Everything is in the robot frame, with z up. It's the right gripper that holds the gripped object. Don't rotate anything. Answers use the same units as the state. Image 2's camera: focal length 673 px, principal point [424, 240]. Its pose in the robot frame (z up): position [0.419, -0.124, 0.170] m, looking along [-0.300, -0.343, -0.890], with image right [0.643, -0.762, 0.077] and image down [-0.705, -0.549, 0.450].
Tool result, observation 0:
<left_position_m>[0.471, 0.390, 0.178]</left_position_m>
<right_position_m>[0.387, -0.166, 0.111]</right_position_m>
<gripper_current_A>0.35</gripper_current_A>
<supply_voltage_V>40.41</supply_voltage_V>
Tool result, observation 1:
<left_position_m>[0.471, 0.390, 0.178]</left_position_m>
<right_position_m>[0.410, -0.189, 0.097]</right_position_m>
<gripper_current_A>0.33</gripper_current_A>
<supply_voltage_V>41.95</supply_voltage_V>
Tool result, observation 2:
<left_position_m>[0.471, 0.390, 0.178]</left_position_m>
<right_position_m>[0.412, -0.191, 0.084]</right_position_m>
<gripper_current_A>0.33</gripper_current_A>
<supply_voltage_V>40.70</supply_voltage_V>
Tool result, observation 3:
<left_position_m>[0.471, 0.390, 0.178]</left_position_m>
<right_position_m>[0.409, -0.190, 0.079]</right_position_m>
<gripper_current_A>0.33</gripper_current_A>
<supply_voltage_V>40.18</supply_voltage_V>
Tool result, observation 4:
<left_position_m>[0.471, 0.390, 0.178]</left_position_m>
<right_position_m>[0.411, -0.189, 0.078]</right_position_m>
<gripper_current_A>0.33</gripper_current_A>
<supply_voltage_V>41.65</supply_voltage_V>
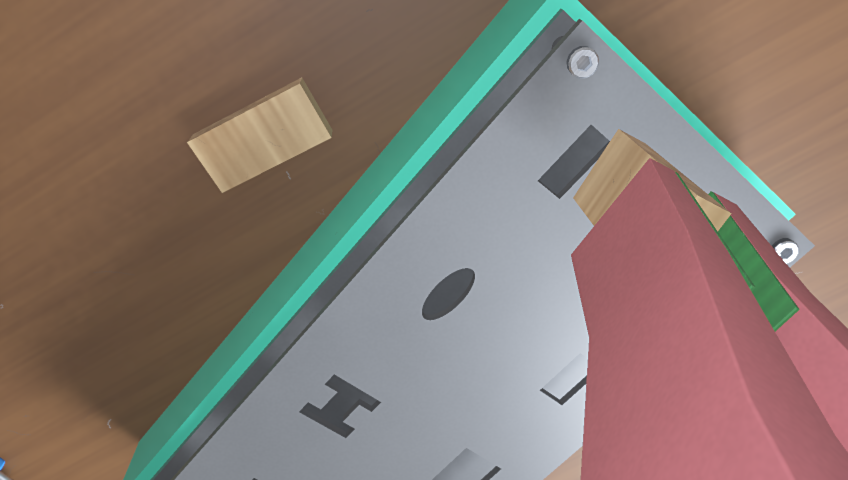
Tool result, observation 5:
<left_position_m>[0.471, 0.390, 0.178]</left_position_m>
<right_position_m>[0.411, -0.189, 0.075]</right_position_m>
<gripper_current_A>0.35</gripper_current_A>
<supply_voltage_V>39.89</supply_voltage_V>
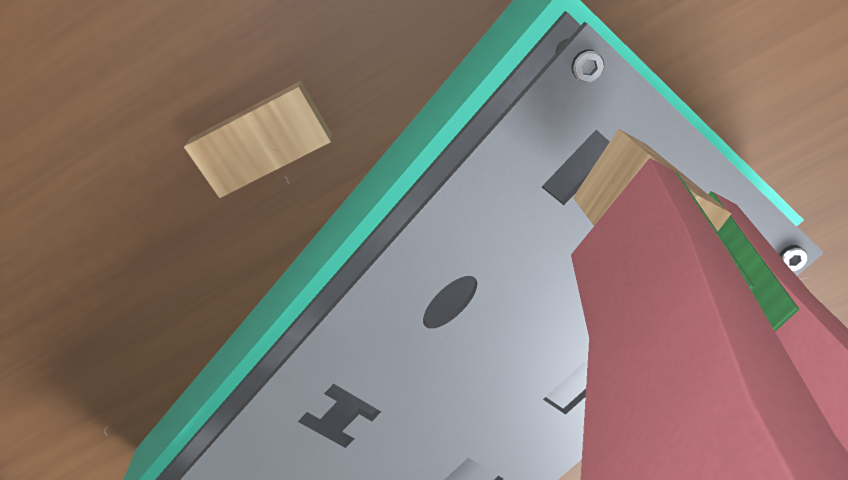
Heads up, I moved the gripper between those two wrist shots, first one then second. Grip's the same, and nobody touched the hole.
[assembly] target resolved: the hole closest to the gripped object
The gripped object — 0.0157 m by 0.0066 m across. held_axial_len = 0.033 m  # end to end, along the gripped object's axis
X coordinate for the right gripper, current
0.411 m
